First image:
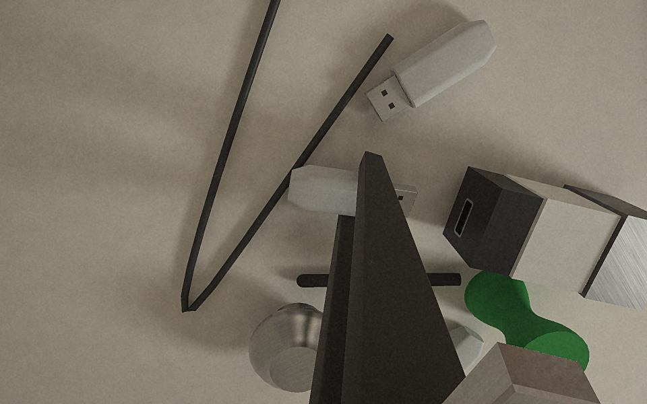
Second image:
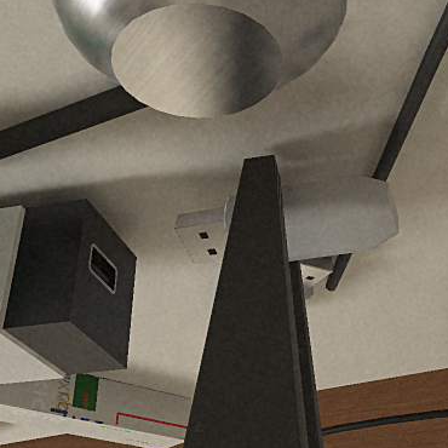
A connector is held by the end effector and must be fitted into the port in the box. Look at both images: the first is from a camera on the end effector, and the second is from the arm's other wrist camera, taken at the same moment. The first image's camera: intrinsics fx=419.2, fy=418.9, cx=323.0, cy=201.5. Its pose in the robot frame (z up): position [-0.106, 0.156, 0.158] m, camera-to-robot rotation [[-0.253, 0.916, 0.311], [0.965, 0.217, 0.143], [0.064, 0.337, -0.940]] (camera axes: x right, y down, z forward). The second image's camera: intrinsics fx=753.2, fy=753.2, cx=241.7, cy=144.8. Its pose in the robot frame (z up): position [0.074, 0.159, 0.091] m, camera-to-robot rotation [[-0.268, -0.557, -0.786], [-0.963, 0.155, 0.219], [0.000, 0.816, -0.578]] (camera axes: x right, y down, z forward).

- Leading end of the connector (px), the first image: (411, 202)
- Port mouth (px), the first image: (463, 217)
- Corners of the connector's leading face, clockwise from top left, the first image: (415, 185), (418, 192), (408, 218), (405, 211)
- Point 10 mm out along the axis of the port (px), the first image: (438, 211)
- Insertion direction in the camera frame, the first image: [0.97, 0.22, 0.14]
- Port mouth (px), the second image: (103, 269)
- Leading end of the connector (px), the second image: (185, 239)
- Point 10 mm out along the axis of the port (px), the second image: (145, 263)
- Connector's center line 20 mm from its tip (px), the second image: (271, 226)
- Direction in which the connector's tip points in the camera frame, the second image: [-0.94, 0.18, 0.29]
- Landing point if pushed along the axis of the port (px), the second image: (105, 250)
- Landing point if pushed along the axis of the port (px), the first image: (458, 213)
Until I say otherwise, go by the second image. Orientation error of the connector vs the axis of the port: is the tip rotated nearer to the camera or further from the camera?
Further
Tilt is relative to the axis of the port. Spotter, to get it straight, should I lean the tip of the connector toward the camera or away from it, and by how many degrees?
Toward the camera, 5°
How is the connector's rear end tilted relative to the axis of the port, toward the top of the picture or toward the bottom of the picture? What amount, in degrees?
1° up
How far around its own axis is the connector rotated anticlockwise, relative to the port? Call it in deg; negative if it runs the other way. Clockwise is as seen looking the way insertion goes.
-16
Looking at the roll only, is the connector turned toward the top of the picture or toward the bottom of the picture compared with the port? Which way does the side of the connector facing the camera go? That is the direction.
Up
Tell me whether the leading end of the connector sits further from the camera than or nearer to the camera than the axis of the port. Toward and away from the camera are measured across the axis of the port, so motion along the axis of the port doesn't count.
Further
